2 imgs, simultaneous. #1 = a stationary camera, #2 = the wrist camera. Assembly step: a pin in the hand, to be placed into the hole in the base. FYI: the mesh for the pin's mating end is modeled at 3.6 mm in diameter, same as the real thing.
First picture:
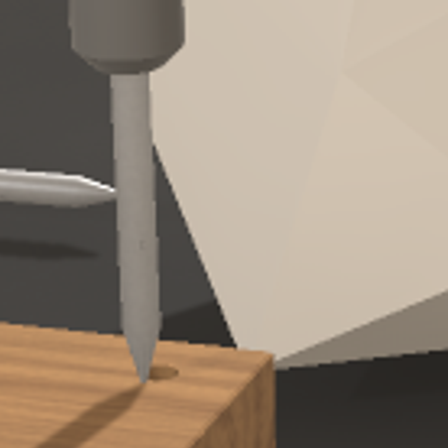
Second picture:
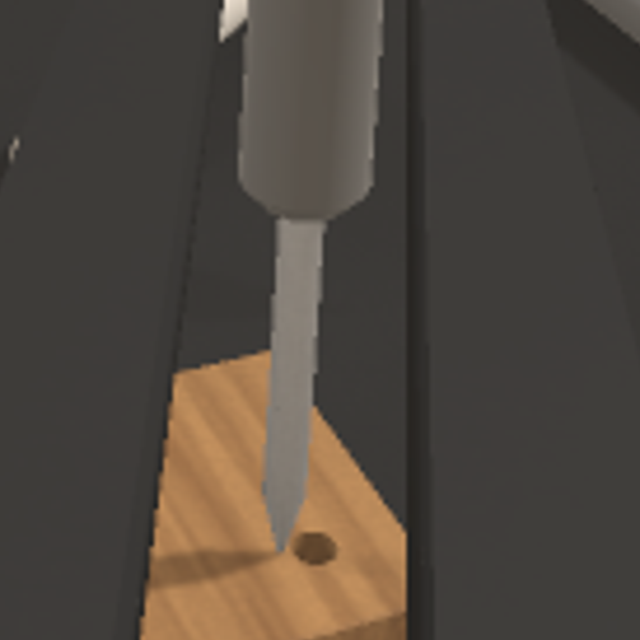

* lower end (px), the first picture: (143, 382)
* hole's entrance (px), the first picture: (158, 372)
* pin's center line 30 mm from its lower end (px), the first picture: (129, 73)
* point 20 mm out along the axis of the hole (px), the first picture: (154, 170)
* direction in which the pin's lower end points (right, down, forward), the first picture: [0.03, 0.98, 0.19]
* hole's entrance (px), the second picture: (314, 548)
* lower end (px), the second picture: (280, 552)
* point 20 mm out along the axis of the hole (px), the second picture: (328, 329)
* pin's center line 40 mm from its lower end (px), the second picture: (309, 94)
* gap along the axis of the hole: 0.2 mm
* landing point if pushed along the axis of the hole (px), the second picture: (280, 553)
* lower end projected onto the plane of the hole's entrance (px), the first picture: (143, 383)

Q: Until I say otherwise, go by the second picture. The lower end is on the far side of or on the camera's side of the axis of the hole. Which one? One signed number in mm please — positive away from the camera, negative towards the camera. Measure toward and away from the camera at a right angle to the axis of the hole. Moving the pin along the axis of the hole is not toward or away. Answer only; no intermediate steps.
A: -1.1

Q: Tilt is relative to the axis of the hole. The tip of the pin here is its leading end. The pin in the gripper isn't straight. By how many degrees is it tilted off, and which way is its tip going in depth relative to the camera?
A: 2°, tip toward the camera

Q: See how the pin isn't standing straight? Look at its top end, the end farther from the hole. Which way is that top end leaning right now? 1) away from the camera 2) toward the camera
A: 1

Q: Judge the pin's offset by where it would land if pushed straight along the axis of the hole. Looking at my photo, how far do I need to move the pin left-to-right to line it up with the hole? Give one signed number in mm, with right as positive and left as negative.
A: +2.7 mm

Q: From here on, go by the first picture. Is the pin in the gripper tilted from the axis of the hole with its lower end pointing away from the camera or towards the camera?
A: towards

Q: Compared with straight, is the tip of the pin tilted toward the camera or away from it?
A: The tip is tilted 2° toward the camera.
